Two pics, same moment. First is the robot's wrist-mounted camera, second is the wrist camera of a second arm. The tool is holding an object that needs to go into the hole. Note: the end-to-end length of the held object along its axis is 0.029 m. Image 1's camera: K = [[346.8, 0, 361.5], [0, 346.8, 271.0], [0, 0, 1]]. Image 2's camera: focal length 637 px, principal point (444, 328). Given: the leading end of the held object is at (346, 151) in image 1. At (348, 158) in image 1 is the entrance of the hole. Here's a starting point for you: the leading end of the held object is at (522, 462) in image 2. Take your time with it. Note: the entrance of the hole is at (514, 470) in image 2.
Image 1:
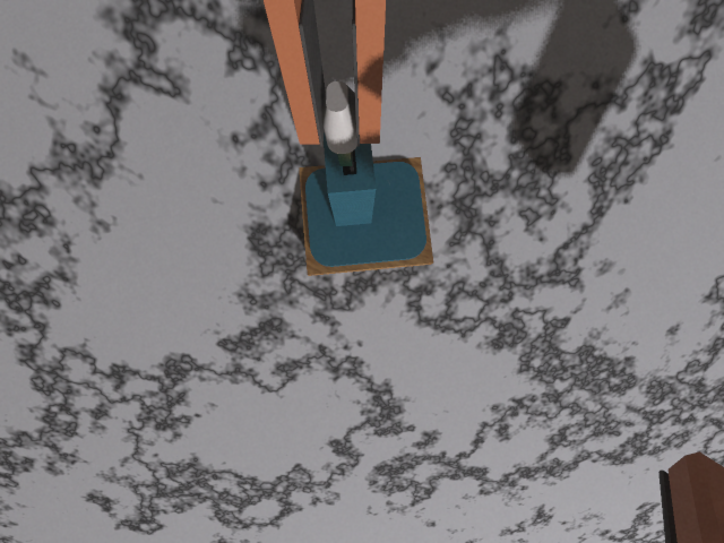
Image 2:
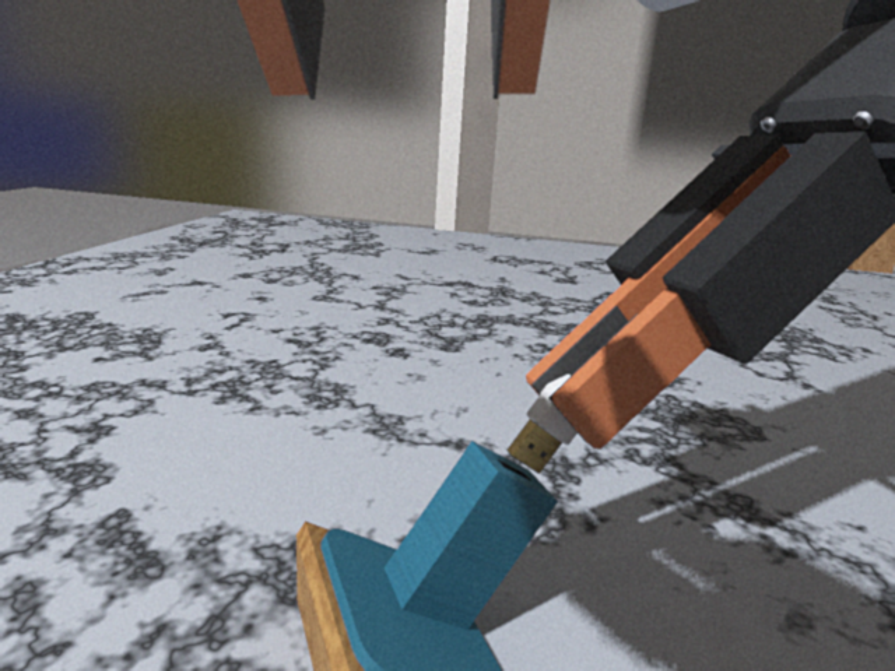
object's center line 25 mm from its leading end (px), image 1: (338, 106)
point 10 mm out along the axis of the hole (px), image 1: (347, 145)
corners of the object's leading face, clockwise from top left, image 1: (340, 137), (352, 136), (352, 166), (340, 166)
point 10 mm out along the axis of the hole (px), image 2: (533, 443)
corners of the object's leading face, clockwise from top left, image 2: (505, 450), (532, 468), (539, 475), (511, 456)
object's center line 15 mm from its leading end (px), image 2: (552, 422)
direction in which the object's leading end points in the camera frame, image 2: [-0.60, 0.80, 0.00]
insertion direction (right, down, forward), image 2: [-0.56, 0.83, 0.08]
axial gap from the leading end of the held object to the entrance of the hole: 3 mm
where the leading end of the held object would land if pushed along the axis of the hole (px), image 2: (516, 471)
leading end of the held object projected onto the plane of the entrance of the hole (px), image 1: (346, 155)
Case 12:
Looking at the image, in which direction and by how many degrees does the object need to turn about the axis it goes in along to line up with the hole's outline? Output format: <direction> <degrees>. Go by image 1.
counterclockwise 6
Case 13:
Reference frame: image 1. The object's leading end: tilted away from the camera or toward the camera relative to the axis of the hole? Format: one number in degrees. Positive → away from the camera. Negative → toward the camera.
-5
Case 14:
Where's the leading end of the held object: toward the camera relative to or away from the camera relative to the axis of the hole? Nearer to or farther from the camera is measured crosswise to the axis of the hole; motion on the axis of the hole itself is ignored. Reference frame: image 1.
away
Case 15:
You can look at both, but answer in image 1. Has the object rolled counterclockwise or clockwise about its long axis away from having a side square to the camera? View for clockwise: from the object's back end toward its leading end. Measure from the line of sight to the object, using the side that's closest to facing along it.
clockwise
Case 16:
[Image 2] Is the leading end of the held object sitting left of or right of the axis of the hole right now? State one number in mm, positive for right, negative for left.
1
